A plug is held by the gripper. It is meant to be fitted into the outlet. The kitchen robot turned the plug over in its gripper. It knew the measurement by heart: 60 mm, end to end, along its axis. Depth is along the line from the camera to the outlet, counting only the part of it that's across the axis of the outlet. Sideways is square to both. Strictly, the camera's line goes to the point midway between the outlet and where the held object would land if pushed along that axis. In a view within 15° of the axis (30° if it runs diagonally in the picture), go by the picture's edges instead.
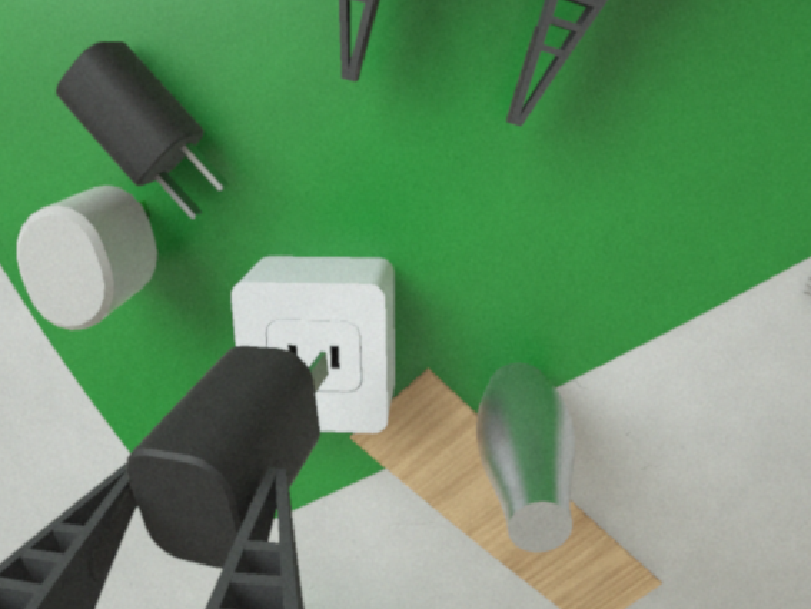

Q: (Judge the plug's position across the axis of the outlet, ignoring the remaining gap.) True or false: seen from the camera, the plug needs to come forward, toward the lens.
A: False
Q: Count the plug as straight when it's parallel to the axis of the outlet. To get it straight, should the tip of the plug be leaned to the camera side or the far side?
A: Lean it 9° to the far side.
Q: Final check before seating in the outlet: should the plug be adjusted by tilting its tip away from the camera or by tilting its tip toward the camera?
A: It should be adjusted by tilting its tip 9° away from the camera.
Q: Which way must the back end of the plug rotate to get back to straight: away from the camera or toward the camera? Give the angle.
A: Toward the camera, 9°
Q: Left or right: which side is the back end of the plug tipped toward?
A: Left
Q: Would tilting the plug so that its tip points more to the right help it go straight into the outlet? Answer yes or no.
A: no
